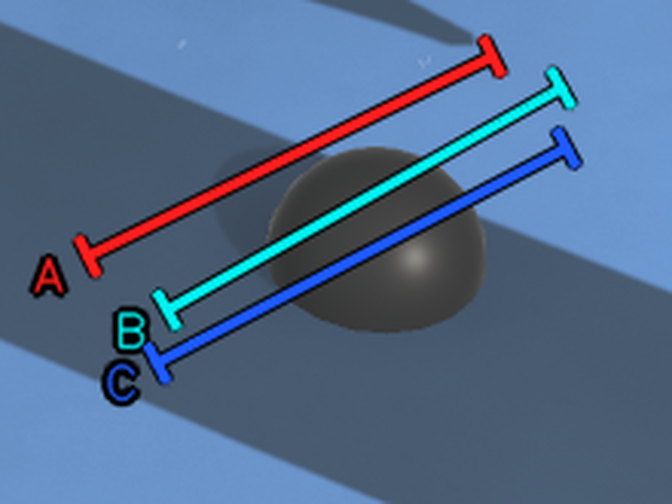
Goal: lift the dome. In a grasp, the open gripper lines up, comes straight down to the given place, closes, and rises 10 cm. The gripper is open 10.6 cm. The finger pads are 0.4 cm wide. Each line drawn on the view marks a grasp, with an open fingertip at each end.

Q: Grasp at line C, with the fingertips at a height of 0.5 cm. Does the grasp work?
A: Yes
